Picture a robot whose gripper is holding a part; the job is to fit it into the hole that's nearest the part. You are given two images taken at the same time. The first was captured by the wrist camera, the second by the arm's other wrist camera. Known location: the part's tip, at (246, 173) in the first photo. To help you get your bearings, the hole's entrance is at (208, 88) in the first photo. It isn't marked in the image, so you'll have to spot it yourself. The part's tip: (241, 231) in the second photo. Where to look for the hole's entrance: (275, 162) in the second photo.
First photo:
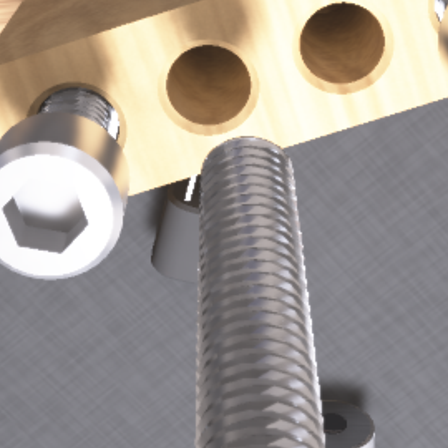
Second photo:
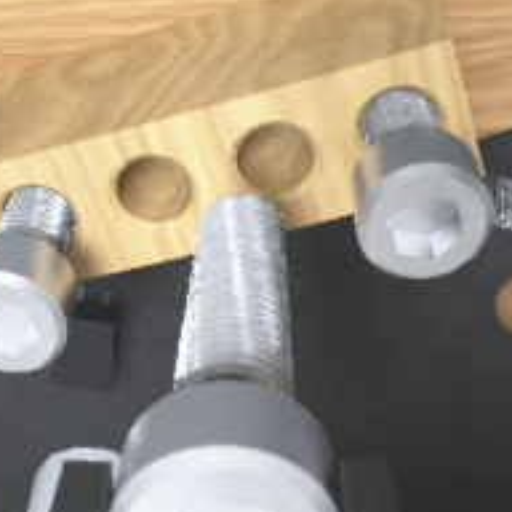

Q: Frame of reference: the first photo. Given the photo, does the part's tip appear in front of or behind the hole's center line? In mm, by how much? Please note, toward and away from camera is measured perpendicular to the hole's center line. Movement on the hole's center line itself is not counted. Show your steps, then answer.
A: The first photo: leading end at (246, 173), hole at (208, 88)
The second photo: leading end at (241, 231), hole at (275, 162)
Let g be the gap along the axis, d the offset away from the first photo's camera, and s the offset to the right in the first photo
s ≈ 8.4 mm
In the first photo it looks 17.4 mm out along the axis: 0.33 g + 0.94 d - 0.04 s = 17.4
In the second photo it looks 15.4 mm out along the axis: 0.49 g - 0.87 d - 0.05 s = 15.4
Solving: g = 40.5 mm, d = 4.6 mm
Answer: Behind, 4.6 mm
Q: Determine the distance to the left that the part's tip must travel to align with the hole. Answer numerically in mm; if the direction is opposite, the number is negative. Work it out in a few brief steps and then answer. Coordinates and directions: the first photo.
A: Leading end at (246, 173), hole at (208, 88)
Gap along the axis ≈ 40.2 mm
Pushed straight in, it lands at (243, 106)
Its miss has a component of 34.5 px to the right
Scale that way ≈ 4.11 px/mm
Offset = 34.5 / 4.11 = 8.4 mm
Answer: +8.4
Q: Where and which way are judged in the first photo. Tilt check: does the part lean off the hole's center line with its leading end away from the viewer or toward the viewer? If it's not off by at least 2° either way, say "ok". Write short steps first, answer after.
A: If it were straight, the part would be seen about 24° from end-on
It's seen about 35° from end-on
Its back end leans 35 - 24 = 11° away from the viewer, so its leading end points toward the viewer
Answer: Toward
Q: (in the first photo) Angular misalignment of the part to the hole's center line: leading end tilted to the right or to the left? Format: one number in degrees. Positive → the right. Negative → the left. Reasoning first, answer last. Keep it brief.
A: Leading end at (246, 173)
50 mm back along its center line: (255, 344)
If it were straight, that would be at (252, 296)
The difference has a component of 2.8 px to the right
At about 5.99 px/mm, that's 2.8 / 5.99 = 0.5 mm
Its back end leans asin(0.5 / 50) = 1° that way, so its leading end points to the left
Answer: -1
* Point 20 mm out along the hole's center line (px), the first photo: (207, 117)
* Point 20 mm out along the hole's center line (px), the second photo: (276, 202)
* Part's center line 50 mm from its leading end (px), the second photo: (236, 331)
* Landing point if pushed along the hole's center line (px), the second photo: (244, 146)
